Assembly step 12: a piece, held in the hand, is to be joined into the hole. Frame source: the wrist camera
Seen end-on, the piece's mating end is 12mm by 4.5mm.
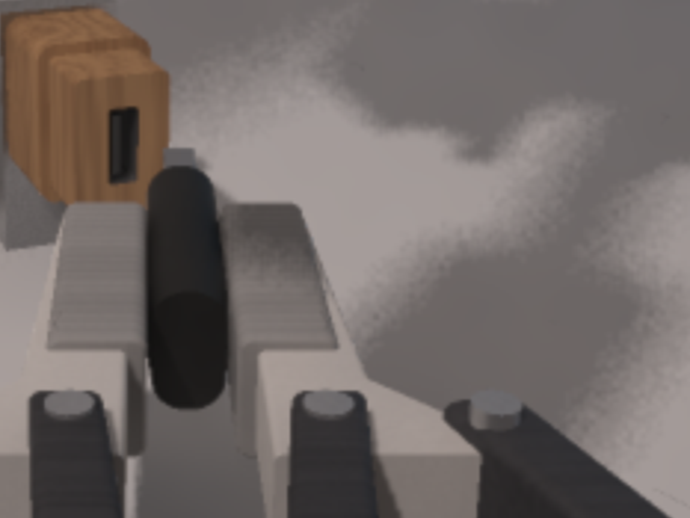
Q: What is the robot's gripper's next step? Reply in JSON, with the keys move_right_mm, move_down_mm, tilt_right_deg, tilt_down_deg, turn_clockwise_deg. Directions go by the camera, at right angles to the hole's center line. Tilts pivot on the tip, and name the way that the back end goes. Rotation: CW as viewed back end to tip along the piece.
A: {"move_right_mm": -1.4, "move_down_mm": 0.2, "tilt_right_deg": 21, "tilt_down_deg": 1, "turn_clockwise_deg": 0}

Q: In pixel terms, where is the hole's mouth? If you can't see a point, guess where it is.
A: [123, 145]

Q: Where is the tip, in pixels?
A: [178, 186]

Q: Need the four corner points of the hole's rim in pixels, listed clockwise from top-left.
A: [107, 109], [138, 105], [138, 181], [108, 185]

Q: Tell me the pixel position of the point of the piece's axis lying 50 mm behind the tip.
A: [188, 351]

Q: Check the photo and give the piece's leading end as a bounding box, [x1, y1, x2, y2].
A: [162, 147, 194, 225]

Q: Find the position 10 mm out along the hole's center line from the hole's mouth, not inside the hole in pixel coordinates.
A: [146, 167]

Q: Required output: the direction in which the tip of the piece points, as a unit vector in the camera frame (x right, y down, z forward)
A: [0.00, -0.30, 0.95]

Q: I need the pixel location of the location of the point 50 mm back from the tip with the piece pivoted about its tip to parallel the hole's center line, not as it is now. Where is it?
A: [349, 343]

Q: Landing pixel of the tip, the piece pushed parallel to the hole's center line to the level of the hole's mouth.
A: [131, 143]

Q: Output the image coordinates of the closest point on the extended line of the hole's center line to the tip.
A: [169, 189]
